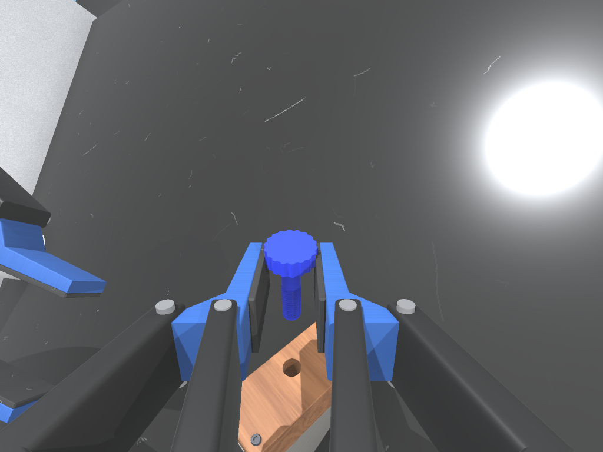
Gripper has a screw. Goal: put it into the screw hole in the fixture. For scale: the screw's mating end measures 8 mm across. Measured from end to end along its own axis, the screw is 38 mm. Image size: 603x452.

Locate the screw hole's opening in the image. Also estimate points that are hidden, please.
(291, 367)

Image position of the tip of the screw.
(291, 313)

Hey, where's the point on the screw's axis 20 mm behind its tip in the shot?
(291, 280)

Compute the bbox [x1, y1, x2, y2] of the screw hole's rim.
[282, 358, 301, 376]

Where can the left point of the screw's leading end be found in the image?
(282, 314)

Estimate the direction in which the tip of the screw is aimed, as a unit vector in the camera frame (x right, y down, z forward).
[-0.01, 0.80, 0.60]

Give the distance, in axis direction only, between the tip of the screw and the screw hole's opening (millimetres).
41.7

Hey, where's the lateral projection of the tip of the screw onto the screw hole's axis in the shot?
(284, 319)

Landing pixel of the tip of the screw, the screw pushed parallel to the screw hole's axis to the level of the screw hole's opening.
(297, 362)

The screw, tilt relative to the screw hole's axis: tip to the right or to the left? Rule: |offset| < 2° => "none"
Left

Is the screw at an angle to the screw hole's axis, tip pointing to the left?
Yes

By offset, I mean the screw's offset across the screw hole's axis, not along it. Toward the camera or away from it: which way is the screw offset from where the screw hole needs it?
Away

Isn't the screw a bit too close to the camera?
No

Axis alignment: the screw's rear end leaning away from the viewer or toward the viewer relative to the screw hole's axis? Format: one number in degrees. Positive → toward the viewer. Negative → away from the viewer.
-3.2

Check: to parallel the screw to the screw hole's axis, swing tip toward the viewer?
No
